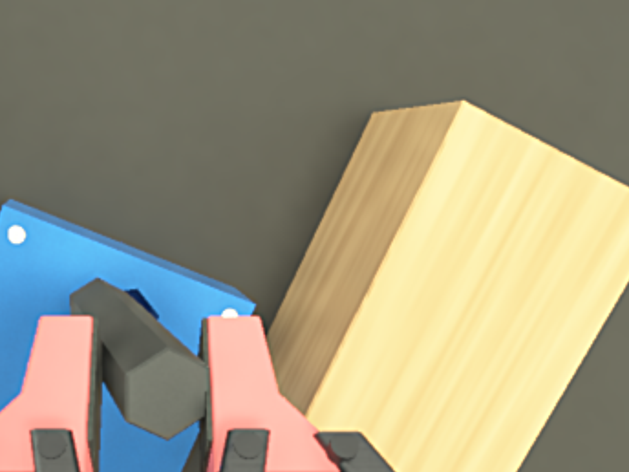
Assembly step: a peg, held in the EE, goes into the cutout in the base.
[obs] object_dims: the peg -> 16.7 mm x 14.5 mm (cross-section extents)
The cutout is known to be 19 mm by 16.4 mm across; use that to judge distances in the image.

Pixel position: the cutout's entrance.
[124, 321]

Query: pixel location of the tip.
[97, 308]

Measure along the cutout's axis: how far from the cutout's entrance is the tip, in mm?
Unclear from nearly end-on: about 0 to 12 mm. A side view would help.

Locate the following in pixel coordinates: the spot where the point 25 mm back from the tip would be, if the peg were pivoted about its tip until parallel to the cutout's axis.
[102, 332]

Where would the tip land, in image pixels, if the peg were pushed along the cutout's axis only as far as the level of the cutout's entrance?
[97, 307]

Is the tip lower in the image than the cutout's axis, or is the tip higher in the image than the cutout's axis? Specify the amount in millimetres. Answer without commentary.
Higher, 4.1 mm

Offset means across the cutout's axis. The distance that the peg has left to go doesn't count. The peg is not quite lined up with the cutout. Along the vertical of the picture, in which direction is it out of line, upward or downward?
Upward

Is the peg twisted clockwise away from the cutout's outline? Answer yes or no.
No

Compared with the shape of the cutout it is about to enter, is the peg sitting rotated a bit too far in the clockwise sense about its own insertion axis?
No

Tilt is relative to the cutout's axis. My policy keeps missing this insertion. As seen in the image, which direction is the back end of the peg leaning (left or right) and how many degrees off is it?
Right, 7 degrees

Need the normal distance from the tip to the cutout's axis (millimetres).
8.0 mm
